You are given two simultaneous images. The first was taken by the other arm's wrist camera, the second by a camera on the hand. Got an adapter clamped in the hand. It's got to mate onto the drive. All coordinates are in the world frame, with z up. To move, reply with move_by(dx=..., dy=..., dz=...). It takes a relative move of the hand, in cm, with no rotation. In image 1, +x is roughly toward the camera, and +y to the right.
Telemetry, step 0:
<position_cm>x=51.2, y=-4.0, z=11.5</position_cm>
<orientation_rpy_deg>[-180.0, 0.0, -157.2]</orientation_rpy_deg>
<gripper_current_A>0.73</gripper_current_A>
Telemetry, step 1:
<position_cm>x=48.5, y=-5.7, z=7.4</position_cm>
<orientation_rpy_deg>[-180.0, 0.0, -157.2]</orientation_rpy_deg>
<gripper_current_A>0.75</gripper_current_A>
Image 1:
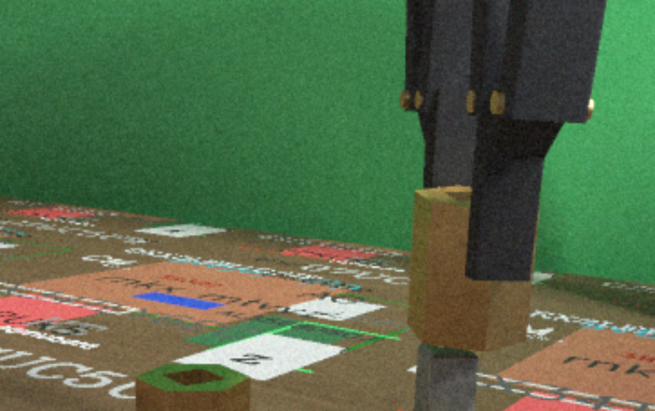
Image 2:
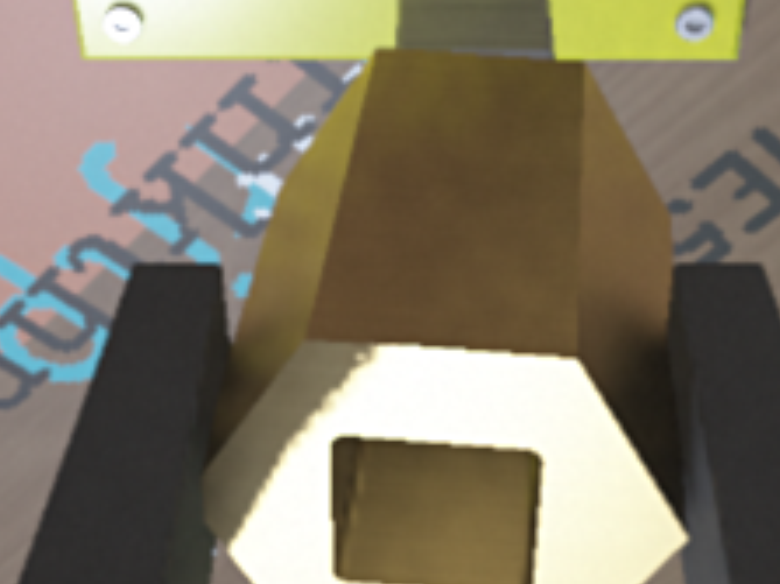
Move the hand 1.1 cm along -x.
move_by(dx=-1.1, dy=0.0, dz=0.0)
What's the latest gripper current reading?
0.75 A
